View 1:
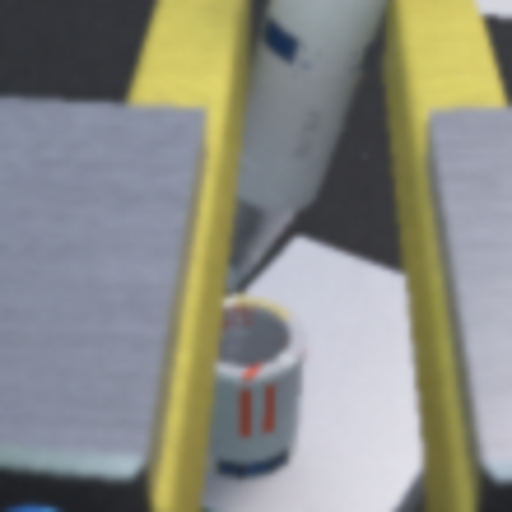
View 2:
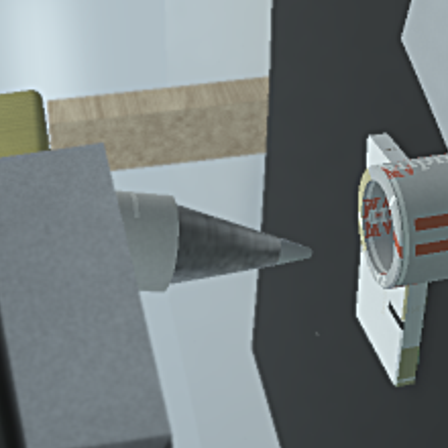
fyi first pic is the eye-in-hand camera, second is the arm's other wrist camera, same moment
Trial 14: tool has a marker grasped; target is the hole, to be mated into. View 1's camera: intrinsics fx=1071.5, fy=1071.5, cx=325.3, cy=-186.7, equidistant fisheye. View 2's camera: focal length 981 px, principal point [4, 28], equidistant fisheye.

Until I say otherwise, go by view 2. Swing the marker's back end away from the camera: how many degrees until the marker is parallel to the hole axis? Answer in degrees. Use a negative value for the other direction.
7
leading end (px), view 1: [231, 287]
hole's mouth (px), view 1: [244, 334]
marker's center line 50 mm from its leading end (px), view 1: [314, 41]
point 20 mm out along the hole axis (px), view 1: [246, 249]
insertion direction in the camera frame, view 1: [-0.06, 0.95, 0.30]
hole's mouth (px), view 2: [377, 227]
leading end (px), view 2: [310, 252]
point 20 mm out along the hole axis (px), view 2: [262, 244]
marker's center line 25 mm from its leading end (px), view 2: [163, 243]
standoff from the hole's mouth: 12.0 mm
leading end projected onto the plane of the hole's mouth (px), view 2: [378, 242]
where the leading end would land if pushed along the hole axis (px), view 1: [230, 337]
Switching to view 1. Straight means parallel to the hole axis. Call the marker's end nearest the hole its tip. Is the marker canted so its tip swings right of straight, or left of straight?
Left
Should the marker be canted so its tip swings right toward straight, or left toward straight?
Right
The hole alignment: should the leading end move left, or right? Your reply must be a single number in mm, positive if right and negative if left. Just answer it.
2.4
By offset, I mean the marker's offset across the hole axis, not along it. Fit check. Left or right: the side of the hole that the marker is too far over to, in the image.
Left
